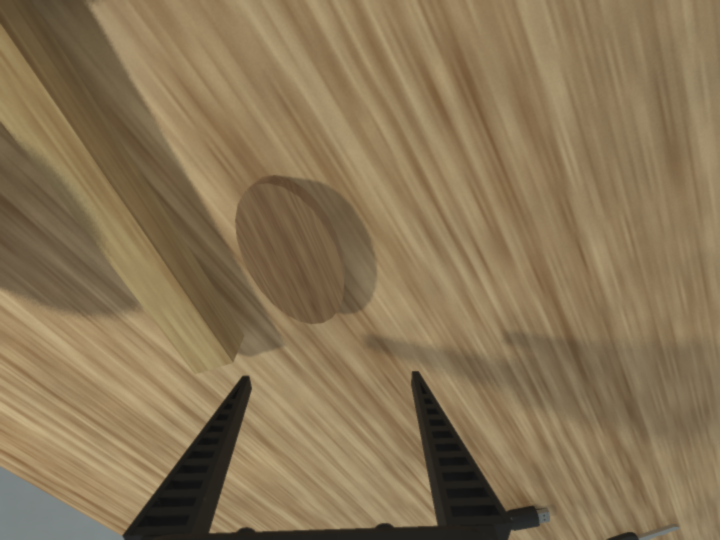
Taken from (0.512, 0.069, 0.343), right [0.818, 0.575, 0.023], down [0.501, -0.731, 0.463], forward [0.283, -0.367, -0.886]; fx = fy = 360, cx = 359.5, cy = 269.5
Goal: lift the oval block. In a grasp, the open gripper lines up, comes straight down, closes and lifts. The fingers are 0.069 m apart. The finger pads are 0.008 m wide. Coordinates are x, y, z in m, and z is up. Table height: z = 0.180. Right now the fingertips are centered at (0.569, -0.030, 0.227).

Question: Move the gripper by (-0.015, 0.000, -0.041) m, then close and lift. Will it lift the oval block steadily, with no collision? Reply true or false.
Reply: false
